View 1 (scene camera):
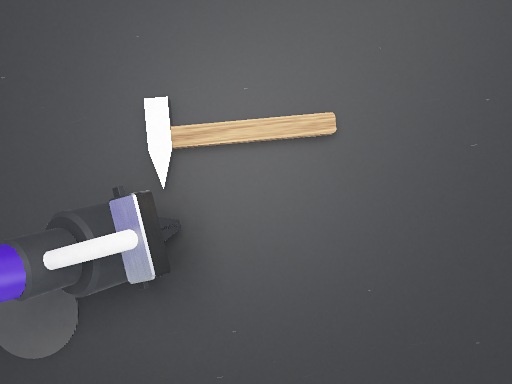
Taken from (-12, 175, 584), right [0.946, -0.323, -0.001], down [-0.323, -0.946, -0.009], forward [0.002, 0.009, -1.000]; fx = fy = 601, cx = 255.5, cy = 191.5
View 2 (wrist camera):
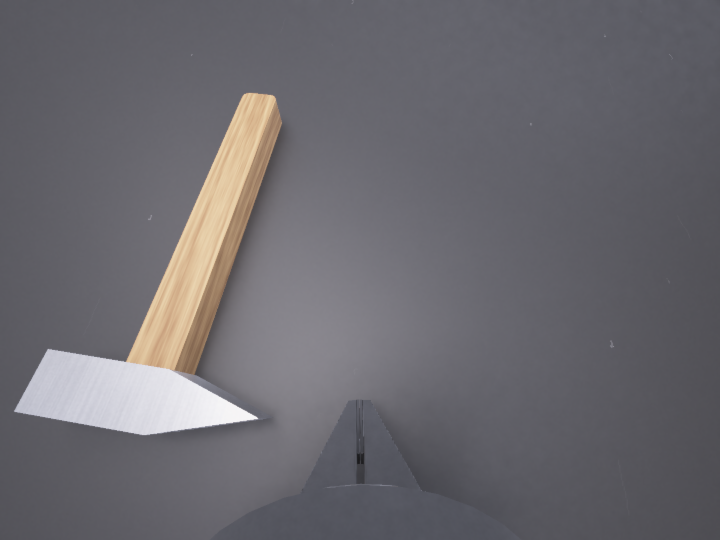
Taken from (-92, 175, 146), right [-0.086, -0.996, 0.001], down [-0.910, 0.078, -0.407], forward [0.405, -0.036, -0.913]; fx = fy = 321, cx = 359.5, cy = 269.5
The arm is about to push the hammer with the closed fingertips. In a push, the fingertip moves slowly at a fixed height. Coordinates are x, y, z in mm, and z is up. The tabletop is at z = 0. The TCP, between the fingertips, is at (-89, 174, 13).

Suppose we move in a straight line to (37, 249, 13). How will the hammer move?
It slides, and turns counterclockwise by about 15° (seen from above).
